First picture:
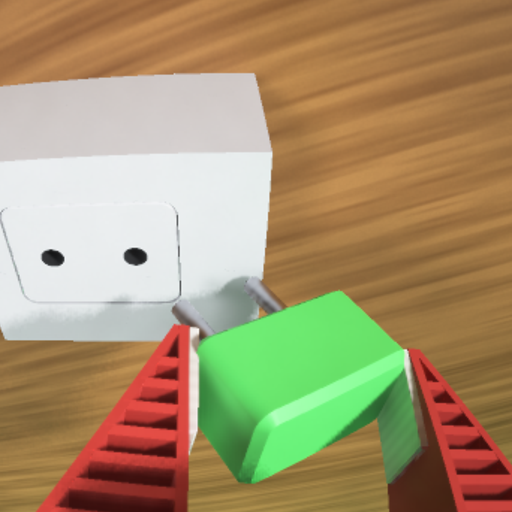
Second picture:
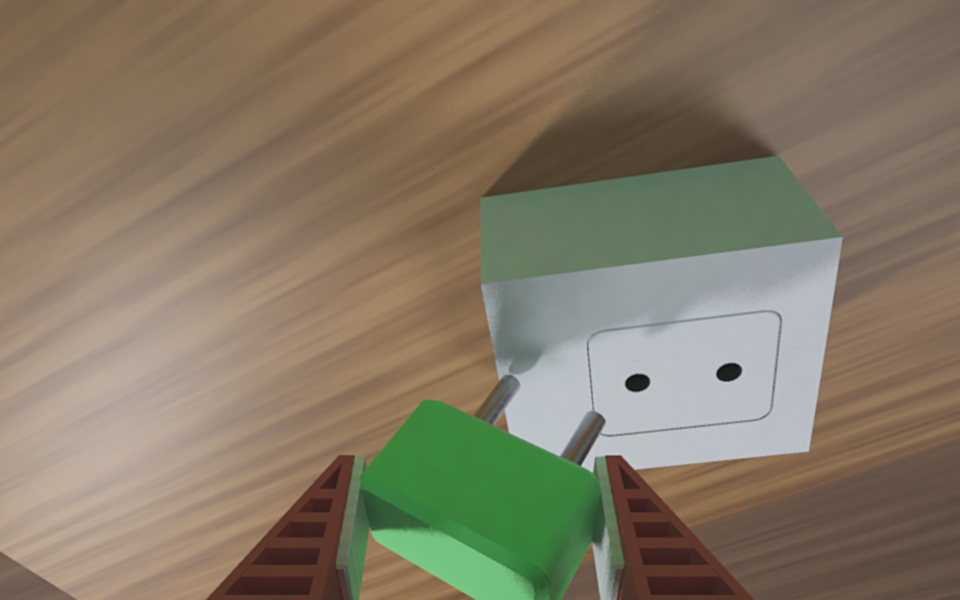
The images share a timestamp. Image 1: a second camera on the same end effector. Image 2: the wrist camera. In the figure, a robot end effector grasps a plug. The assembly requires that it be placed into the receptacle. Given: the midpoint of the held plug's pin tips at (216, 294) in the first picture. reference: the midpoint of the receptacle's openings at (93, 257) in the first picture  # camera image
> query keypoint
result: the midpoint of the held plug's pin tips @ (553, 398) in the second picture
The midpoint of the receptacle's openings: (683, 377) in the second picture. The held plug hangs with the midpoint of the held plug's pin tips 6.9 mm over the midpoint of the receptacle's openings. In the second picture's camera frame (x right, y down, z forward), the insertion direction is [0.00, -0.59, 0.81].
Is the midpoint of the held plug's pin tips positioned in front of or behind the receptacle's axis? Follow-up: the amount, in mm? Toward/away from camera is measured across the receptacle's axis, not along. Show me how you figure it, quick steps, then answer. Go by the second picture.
The second picture: tip at (553, 398), receptacle at (683, 377)
The first picture: tip at (216, 294), receptacle at (93, 257)
Let g be the gap along the axis, d the offset away from the second picture's camera, and s the offset to the right in the second picture
s ≈ -26.6 mm
In the second picture it looks -3.2 mm out along the axis: 0.7 g + 0.71 d + 0.09 s = -3.2
In the first picture it looks 3.4 mm out along the axis: 0.7 g - 0.67 d + 0.26 s = 3.4
Solving: g = 7.0 mm, d = -8.1 mm
So: 8.1 mm in front

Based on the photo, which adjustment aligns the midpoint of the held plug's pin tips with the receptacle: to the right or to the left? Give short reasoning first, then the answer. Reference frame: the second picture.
Tip at (553, 398), receptacle at (683, 377)
Gap along the axis ≈ 6.9 mm
Pushed straight in, it lands at (551, 375)
Its miss has a component of 128.3 px to the left
Scale that way ≈ 4.82 px/mm
Offset = 128.3 / 4.82 = 26.6 mm
So: Right

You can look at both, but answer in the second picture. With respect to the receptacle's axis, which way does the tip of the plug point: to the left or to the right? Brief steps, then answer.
Tip at (553, 398)
30 mm back along its center line: (476, 513)
If it were straight, that would be at (568, 522)
The difference has a component of 91.2 px to the left
At about 5.72 px/mm, that's 91.2 / 5.72 = 15.9 mm
Its back end leans asin(15.9 / 30) = 32° that way, so its tip points to the right
So: Right

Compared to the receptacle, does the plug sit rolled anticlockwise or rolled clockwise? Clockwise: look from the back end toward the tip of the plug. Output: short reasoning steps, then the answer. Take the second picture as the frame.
Across its tip, its midline runs from (503, 376) to (606, 421)
Matched to the receptacle, that would run from (504, 382) to (606, 415)
So it's rolled about 9° clockwise
So: Clockwise

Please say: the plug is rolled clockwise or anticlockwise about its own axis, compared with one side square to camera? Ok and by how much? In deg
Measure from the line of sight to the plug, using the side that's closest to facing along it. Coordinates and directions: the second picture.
19 degrees anticlockwise
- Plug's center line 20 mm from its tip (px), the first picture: (270, 353)
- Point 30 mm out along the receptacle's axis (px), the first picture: (75, 364)
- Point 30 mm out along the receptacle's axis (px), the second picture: (721, 492)
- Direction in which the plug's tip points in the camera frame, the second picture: [0.52, -0.60, 0.61]
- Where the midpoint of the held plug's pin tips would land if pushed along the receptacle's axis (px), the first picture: (215, 271)

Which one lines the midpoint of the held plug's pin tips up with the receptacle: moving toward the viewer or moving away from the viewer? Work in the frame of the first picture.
Toward

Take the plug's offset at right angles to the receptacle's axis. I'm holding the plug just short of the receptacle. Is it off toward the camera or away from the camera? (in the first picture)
It's off away from the camera.

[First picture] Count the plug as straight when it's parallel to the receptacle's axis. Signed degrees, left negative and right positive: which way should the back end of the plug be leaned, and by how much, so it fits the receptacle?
-32°

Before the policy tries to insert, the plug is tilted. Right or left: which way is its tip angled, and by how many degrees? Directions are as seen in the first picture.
Left, 32 degrees
